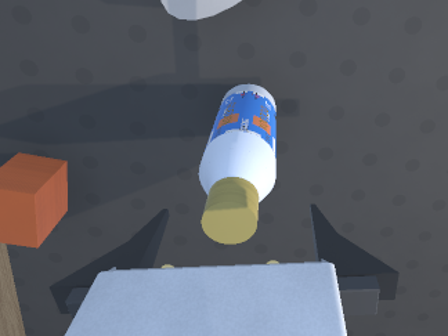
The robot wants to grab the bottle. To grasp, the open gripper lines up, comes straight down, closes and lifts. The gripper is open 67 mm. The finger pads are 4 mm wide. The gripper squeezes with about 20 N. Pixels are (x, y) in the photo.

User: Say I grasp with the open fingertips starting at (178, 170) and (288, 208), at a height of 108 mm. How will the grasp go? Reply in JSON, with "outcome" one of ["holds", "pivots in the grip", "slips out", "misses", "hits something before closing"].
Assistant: {"outcome": "holds"}
